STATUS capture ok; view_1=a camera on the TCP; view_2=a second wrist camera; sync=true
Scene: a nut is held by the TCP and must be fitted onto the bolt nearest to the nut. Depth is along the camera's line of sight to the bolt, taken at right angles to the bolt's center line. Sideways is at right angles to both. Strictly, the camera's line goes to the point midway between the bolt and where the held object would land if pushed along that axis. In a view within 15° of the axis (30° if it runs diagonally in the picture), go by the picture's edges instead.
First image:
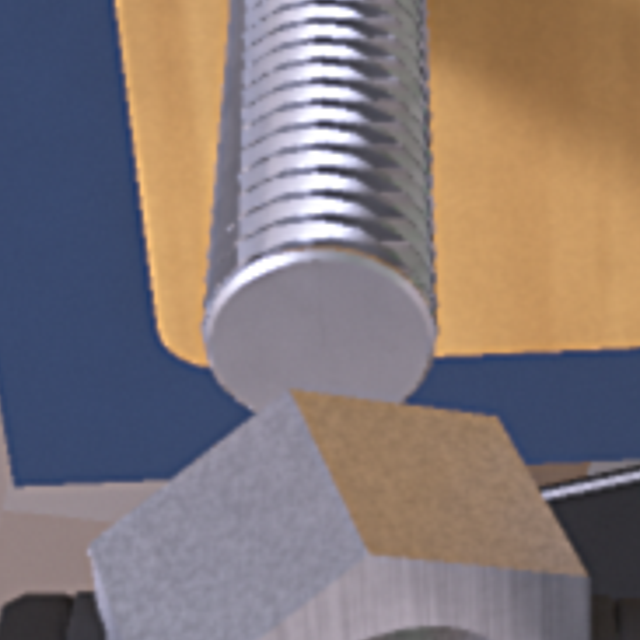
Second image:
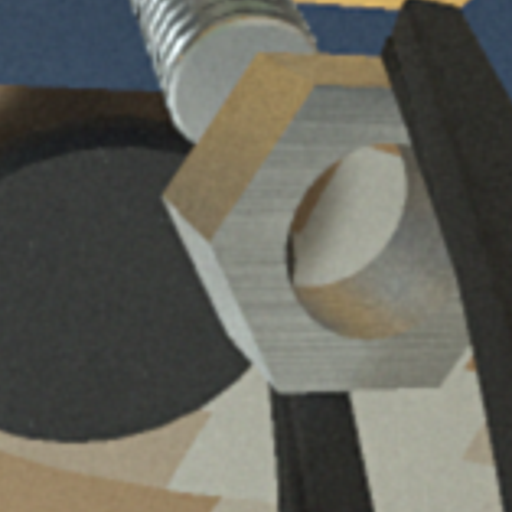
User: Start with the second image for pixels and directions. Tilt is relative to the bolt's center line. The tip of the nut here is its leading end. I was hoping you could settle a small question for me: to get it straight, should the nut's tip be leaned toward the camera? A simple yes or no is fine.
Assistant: Yes
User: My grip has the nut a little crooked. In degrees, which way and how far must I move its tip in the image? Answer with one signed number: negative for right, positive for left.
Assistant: -12.6°
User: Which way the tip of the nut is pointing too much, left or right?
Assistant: It points too much to the left.
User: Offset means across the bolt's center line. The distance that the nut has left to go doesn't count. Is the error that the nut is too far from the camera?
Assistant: Yes
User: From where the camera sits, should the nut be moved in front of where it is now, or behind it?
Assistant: in front
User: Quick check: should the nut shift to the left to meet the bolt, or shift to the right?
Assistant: It should shift to the left.
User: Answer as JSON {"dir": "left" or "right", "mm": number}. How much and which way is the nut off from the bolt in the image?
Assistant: {"dir": "right", "mm": 2}
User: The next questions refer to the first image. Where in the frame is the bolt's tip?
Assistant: (320, 345)
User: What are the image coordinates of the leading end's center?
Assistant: (303, 561)
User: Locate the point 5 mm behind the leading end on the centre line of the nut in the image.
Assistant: (331, 622)
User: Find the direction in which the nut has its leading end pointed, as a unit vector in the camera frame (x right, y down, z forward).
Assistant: [-0.35, -0.48, 0.80]
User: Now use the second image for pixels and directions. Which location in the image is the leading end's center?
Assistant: (320, 196)
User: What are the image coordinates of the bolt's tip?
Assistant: (248, 89)
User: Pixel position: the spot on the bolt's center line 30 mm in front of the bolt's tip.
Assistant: (333, 288)
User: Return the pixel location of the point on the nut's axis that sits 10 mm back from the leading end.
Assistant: (364, 230)
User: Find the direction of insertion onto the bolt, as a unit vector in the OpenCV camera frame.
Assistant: [-0.13, -0.60, 0.79]
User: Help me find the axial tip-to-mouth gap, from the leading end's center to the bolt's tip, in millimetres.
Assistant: 16 mm
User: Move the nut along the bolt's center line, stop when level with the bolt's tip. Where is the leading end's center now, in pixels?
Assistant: (276, 99)
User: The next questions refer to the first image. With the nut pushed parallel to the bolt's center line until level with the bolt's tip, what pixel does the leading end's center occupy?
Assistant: (309, 380)
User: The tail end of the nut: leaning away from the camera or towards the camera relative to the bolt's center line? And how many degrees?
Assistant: Away, 0.7°
